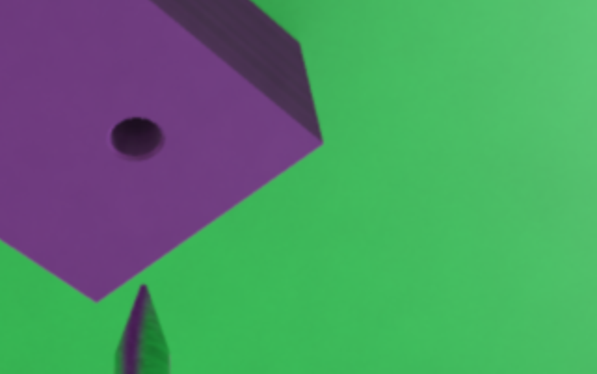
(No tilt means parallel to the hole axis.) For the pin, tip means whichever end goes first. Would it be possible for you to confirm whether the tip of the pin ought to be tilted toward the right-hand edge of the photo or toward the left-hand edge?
It ought to be tilted toward the left-hand edge.
